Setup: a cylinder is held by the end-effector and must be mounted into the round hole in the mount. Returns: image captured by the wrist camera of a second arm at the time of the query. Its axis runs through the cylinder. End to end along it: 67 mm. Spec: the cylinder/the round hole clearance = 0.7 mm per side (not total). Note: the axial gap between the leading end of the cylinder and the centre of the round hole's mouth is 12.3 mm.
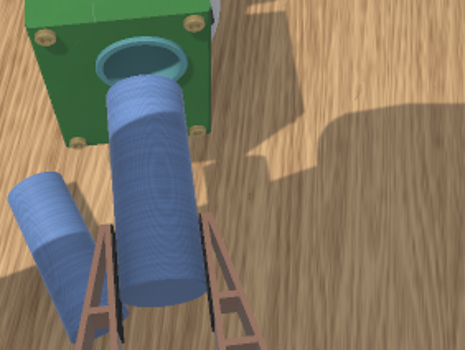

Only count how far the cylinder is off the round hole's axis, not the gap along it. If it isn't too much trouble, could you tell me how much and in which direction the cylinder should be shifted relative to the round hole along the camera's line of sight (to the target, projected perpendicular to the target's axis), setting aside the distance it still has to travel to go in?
1.8 mm away from the camera
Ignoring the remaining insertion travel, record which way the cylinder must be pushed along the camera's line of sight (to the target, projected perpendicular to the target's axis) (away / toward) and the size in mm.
Away, 1.8 mm
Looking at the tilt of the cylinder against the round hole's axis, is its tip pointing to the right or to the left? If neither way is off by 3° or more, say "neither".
neither
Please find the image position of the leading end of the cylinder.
(144, 95)
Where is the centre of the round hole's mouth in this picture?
(142, 67)
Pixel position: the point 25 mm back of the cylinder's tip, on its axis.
(151, 163)
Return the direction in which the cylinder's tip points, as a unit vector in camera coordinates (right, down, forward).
[-0.12, -0.85, 0.51]
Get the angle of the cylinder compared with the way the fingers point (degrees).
0°
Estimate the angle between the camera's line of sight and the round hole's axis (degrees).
56°
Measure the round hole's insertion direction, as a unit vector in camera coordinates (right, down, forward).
[-0.11, -0.85, 0.51]
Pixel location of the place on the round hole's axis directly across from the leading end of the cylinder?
(144, 98)
